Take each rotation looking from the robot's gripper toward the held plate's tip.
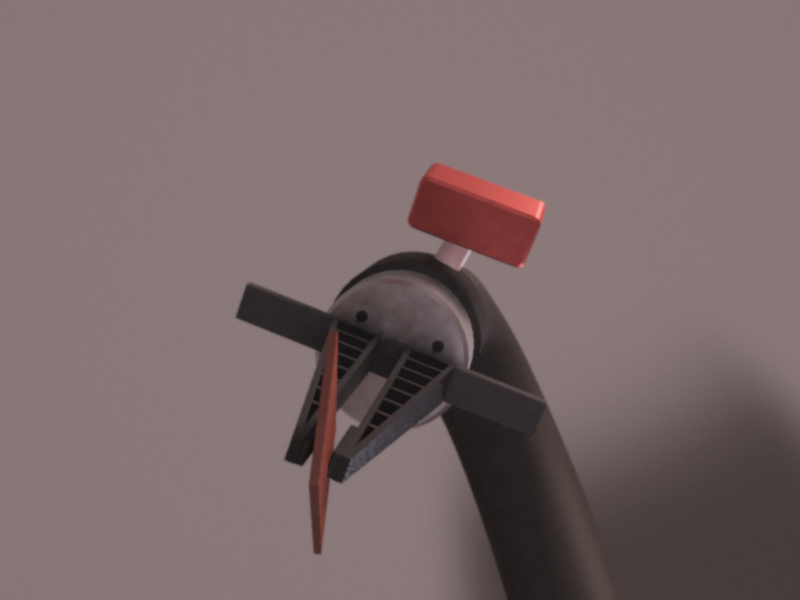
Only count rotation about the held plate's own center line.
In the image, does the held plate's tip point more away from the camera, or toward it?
Toward
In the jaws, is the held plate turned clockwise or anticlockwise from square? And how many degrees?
Clockwise, 16.7°
